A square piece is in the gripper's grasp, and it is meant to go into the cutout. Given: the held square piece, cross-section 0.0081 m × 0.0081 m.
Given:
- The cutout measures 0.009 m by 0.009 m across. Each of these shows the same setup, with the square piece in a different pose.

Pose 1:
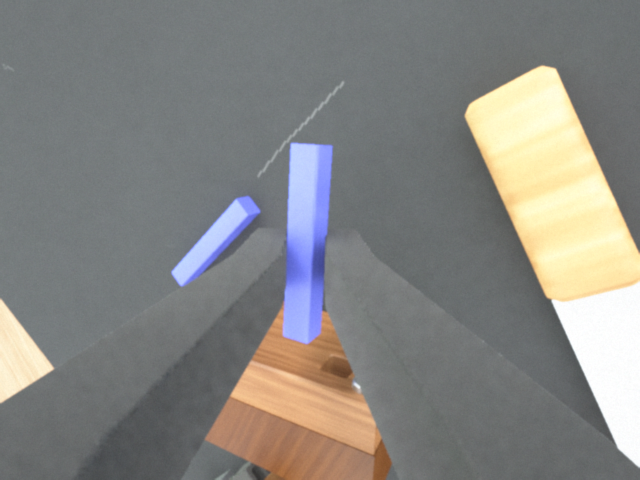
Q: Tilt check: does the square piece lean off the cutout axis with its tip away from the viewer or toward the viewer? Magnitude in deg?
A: Toward, 1°

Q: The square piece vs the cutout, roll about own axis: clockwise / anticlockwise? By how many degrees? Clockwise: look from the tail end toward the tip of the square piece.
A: Clockwise, 1°
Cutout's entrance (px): (339, 365)
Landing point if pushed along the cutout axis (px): (301, 367)

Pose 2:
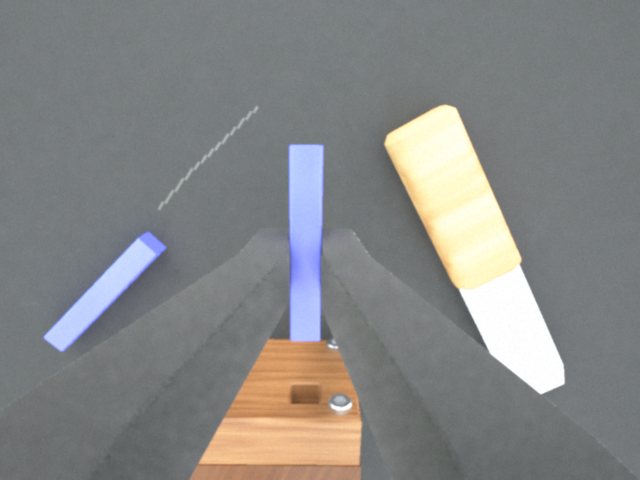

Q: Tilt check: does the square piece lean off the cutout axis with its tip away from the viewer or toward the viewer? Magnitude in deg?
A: 0°

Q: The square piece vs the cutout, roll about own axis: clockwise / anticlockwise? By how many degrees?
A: 0°
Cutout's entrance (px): (305, 392)
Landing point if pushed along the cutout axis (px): (305, 392)

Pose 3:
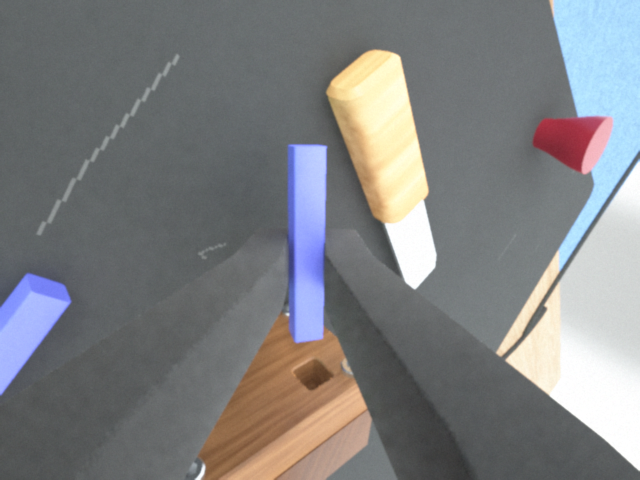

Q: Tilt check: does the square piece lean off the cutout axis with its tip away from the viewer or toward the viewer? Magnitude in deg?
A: Toward, 14°

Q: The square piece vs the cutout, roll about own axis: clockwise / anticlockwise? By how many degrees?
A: Clockwise, 23°
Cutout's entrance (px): (312, 372)
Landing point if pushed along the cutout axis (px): (304, 363)

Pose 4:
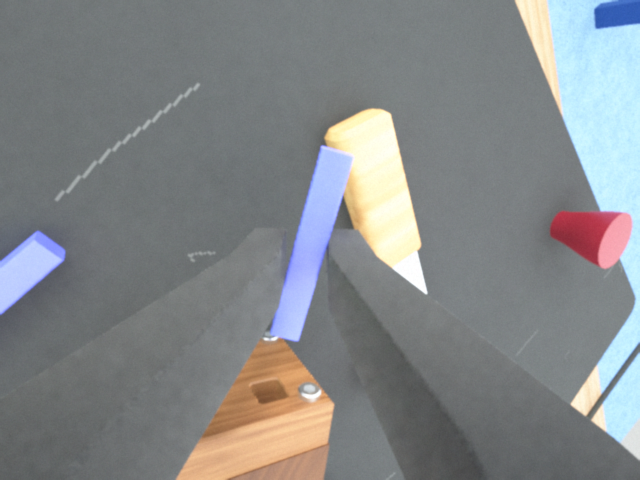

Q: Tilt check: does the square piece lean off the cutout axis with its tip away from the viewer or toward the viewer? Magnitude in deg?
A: Away, 1°

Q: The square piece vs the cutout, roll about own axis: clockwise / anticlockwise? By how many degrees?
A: Clockwise, 29°
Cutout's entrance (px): (269, 389)
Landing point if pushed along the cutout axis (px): (278, 385)

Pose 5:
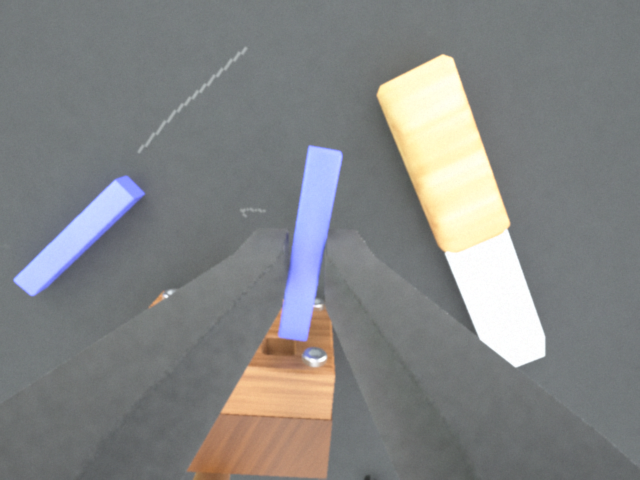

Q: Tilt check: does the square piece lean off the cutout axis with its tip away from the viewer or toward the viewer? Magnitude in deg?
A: Away, 3°

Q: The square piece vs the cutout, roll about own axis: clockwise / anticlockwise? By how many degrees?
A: 0°
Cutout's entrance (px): (279, 345)
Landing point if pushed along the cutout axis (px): (292, 344)

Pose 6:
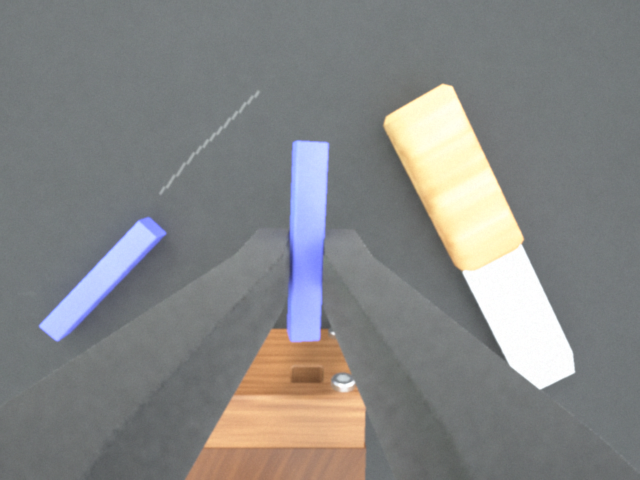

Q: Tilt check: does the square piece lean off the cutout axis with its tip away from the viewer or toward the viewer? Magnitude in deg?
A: Toward, 1°

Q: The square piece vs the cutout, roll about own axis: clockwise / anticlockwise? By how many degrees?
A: Anticlockwise, 11°
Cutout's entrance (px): (306, 373)
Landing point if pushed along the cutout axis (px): (303, 376)
